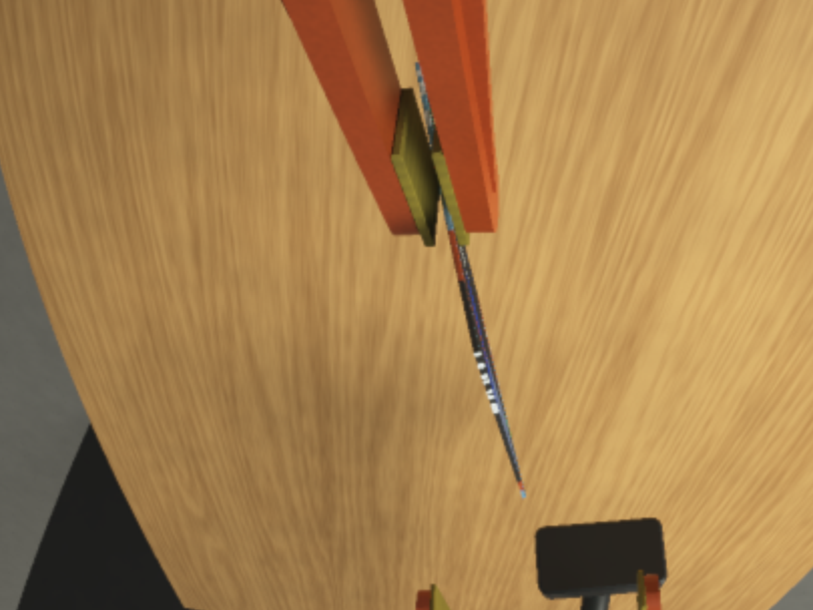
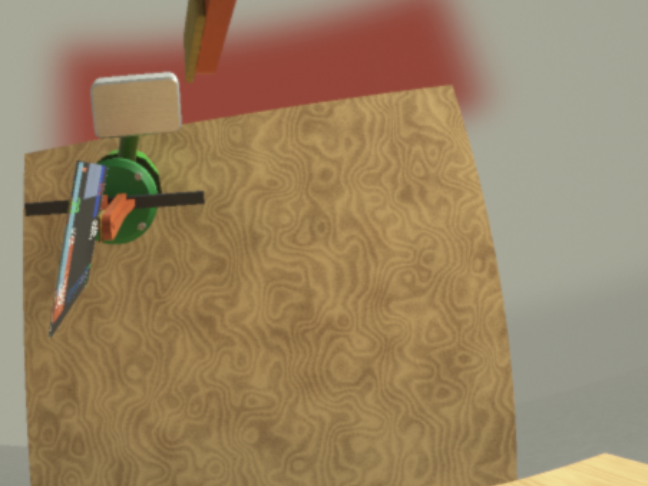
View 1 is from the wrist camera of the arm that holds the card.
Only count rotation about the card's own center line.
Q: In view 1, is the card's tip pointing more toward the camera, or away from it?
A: Away
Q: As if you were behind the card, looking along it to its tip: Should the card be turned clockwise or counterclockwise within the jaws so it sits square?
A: Clockwise
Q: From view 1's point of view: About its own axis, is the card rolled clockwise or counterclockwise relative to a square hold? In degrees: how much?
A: 14° counterclockwise
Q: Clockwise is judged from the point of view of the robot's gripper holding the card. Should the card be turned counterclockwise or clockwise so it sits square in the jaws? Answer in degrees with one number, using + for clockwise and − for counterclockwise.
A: 14
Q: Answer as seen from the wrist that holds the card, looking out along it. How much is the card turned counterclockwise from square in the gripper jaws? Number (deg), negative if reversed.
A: 14
